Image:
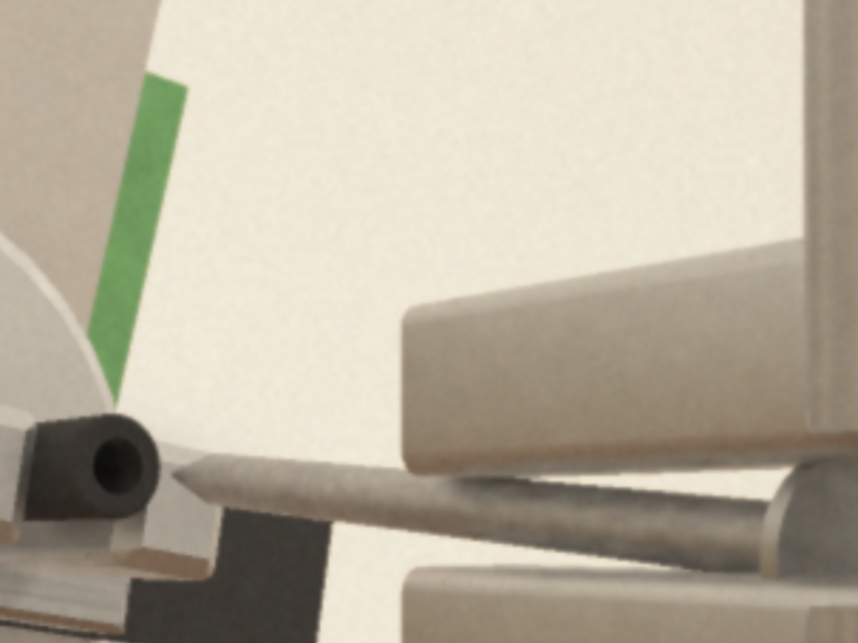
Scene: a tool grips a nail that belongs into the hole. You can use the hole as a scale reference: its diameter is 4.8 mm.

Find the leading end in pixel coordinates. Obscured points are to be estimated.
[174, 474]
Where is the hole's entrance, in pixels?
[117, 466]
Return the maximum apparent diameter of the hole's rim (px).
58 px
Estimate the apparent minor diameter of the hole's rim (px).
49 px
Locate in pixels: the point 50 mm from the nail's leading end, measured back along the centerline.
[639, 525]
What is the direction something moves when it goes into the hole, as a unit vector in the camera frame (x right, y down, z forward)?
[-0.54, 0.01, 0.84]
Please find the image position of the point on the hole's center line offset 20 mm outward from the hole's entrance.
[257, 456]
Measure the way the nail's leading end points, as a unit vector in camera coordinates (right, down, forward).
[-0.53, -0.08, 0.84]
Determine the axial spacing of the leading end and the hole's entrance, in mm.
2 mm
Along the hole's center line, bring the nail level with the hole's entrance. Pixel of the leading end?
[158, 475]
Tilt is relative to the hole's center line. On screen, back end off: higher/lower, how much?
Lower, 5.1°
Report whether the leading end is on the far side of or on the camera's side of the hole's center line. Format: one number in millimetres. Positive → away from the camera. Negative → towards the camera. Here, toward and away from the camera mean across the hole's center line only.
4
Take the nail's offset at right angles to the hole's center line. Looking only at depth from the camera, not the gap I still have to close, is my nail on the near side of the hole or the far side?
It's on the far side.
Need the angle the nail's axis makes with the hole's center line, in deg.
5.1°
